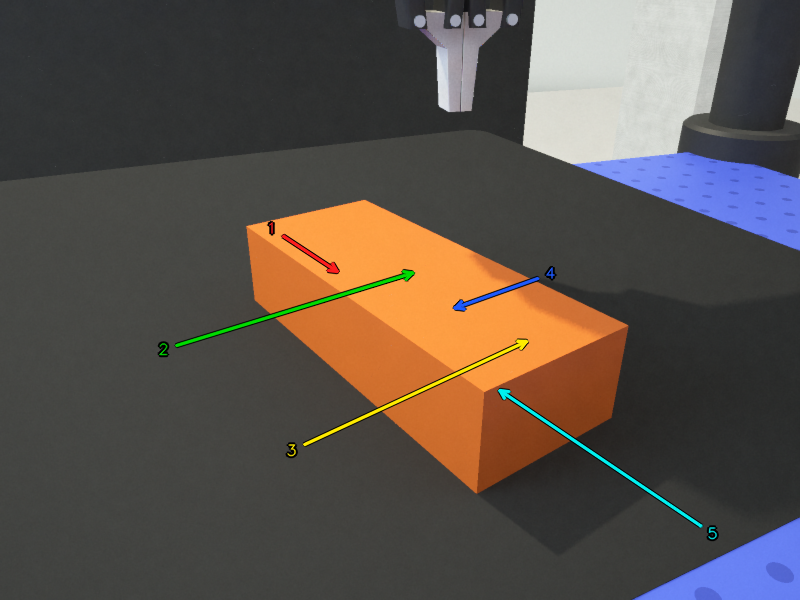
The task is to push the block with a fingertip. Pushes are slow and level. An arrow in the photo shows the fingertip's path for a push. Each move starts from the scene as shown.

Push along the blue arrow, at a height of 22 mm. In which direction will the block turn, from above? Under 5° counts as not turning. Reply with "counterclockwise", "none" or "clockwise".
clockwise

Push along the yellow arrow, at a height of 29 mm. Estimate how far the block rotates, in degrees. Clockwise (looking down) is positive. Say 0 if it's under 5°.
-23
